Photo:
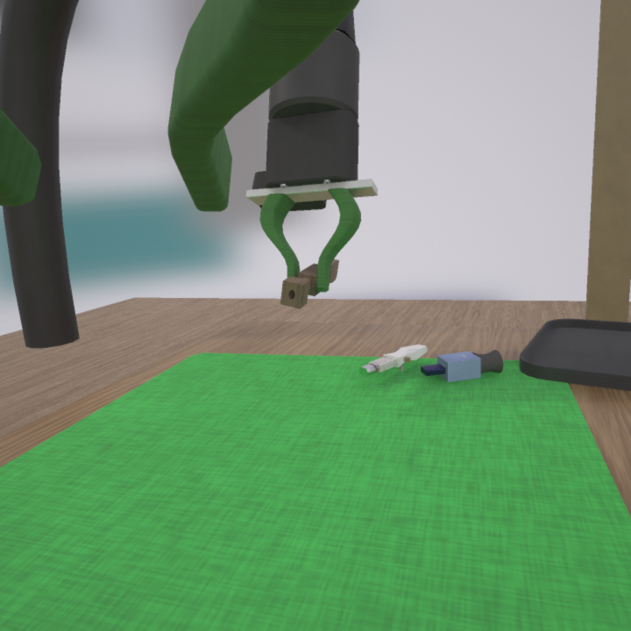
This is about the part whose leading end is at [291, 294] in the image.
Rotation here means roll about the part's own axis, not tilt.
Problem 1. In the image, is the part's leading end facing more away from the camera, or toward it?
Toward

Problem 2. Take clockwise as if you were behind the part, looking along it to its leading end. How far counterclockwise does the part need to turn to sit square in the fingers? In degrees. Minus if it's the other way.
-13
